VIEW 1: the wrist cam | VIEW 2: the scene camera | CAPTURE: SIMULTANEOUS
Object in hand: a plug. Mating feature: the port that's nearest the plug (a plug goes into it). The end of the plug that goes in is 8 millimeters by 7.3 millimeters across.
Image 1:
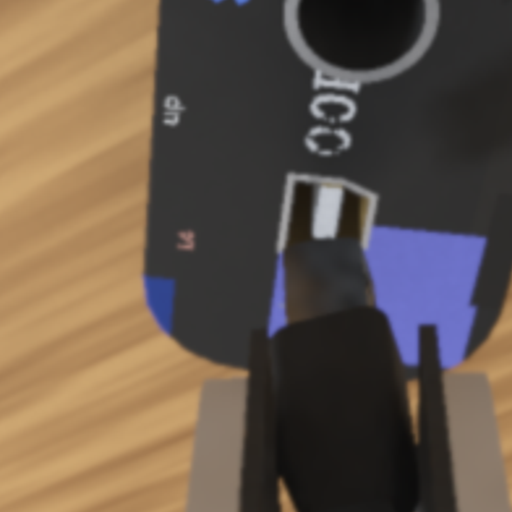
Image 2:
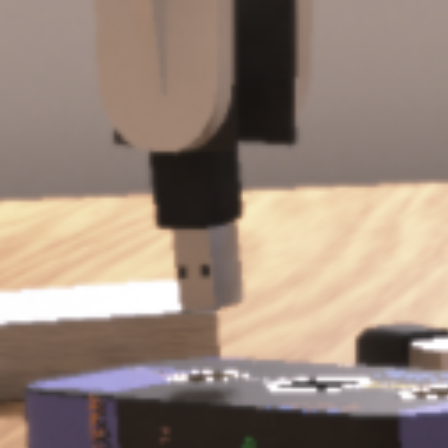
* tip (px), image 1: [329, 268]
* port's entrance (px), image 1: [327, 217]
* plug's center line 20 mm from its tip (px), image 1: [343, 415]
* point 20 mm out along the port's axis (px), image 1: [329, 349]
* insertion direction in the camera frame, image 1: [0.00, -0.66, 0.75]
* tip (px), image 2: [208, 307]
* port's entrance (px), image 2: [204, 376]
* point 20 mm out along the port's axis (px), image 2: [196, 237]
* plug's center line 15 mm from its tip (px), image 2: [198, 202]
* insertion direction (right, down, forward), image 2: [0.05, 0.99, 0.09]
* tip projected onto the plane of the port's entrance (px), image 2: [212, 377]
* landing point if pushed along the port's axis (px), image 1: [329, 206]
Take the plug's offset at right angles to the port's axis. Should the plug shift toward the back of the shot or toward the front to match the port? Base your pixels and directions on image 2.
Toward the back
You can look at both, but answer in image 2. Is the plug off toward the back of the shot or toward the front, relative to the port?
Toward the front
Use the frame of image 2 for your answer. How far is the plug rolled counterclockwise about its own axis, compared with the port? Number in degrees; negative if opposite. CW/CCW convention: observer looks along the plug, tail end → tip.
23
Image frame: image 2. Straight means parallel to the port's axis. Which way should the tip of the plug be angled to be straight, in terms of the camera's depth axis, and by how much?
Toward the camera, 2°
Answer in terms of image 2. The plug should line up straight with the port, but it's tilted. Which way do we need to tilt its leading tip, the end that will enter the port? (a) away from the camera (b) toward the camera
b
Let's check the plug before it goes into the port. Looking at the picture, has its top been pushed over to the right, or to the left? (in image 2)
Left
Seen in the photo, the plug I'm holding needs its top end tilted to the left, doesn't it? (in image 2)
No
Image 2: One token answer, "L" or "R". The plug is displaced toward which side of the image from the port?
R
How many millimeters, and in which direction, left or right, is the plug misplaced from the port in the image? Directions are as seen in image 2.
1.0 mm, right
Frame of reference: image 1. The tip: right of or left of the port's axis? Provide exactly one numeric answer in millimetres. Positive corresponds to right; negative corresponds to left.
0.2
